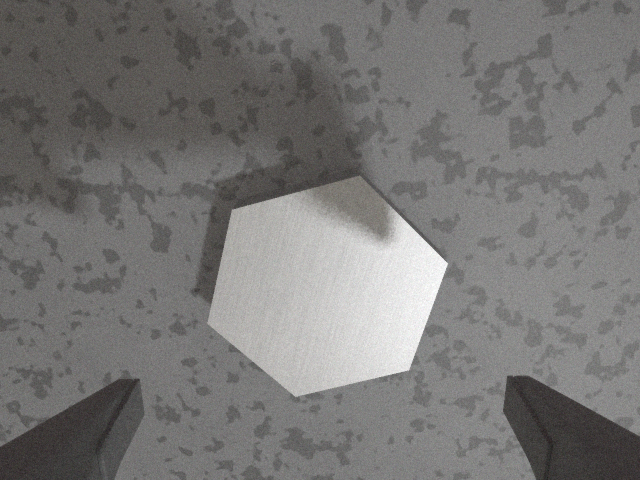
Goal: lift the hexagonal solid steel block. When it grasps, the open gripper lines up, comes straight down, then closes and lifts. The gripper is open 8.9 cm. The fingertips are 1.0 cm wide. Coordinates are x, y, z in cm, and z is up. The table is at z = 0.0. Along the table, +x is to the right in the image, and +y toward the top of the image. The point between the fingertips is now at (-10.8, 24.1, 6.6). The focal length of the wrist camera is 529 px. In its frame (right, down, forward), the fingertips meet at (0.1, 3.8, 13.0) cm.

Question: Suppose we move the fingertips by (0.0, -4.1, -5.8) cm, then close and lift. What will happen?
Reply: A finger catches its edge, and pushes it aside.

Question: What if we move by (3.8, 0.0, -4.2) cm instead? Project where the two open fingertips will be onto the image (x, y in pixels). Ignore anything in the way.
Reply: (302, 317) and (579, 314)
